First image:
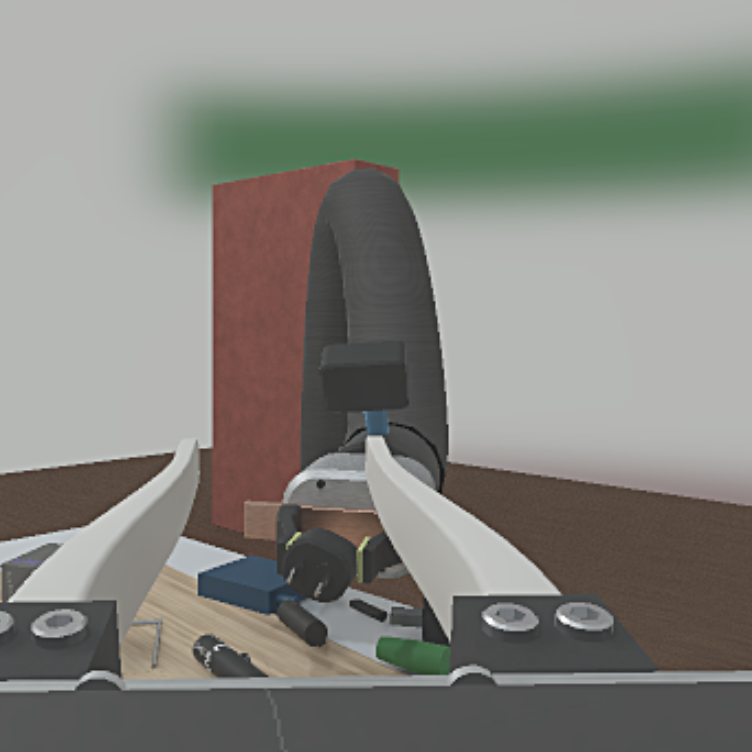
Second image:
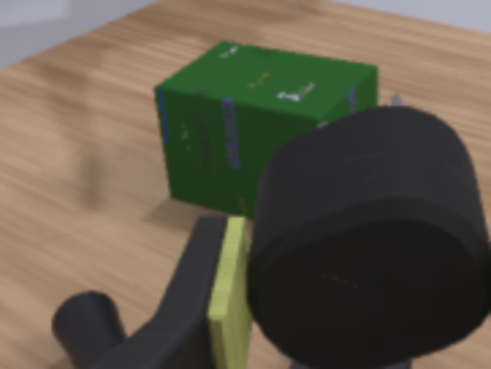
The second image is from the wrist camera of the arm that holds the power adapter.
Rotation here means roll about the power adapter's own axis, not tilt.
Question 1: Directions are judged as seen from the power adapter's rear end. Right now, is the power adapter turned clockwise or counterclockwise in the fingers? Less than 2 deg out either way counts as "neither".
counterclockwise
